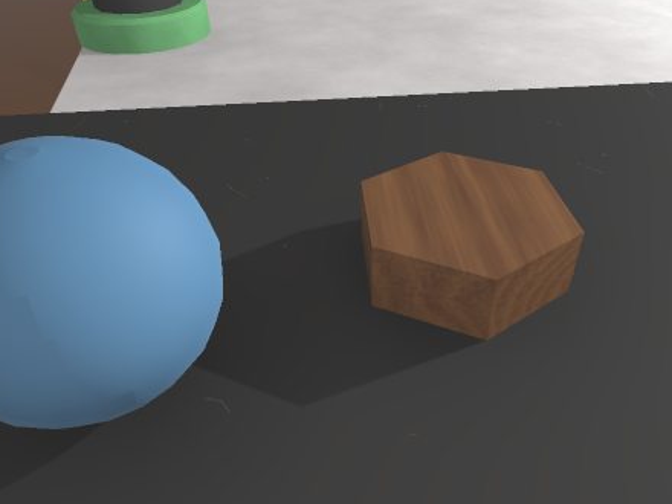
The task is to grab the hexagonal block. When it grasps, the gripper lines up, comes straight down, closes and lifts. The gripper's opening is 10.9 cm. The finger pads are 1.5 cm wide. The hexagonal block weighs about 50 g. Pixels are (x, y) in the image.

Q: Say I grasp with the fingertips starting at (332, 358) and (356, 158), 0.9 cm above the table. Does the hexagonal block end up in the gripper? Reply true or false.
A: false
